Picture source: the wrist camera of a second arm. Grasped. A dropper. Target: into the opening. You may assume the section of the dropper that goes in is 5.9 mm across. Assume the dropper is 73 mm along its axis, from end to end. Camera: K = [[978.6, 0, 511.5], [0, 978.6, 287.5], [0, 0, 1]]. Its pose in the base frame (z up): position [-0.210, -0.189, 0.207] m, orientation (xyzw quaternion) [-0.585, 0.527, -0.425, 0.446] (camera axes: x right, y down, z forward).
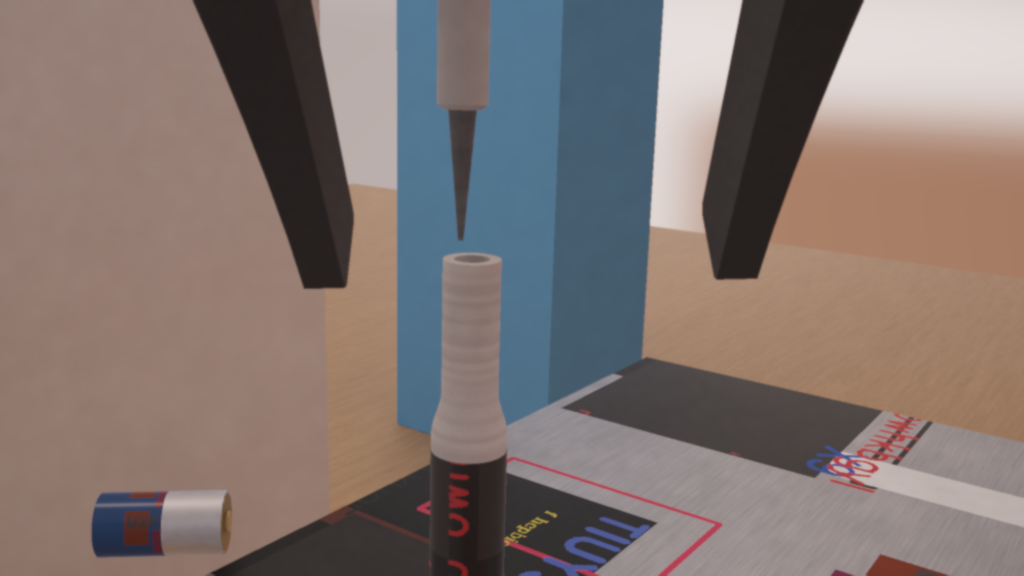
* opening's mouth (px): (472, 258)
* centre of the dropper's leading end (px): (460, 239)
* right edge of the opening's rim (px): (490, 259)
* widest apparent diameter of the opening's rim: 37 px
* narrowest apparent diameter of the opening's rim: 8 px
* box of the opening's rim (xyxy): [453, 255, 490, 262]
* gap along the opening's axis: 2 mm
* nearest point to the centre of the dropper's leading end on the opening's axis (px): (472, 249)
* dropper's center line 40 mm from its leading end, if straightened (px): (463, 42)
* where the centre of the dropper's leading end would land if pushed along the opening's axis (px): (460, 249)

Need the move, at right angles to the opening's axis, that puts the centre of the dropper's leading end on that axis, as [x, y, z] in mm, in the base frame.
[-9.1, -3.6, 0.0]

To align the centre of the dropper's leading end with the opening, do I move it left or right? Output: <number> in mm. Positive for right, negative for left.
2

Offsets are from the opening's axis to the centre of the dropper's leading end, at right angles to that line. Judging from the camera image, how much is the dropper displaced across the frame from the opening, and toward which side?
2 mm toward the left

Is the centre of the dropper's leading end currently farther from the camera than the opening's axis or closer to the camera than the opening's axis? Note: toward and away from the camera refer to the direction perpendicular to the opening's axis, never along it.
farther

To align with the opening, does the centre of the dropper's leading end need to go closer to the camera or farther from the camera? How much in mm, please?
closer, 9 mm

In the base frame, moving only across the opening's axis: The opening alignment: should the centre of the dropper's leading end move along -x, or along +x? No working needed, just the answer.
-x

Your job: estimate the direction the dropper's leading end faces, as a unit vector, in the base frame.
[0.00, 0.00, -1.00]

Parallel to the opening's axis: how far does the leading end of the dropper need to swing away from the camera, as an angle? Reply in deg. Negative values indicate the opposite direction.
0
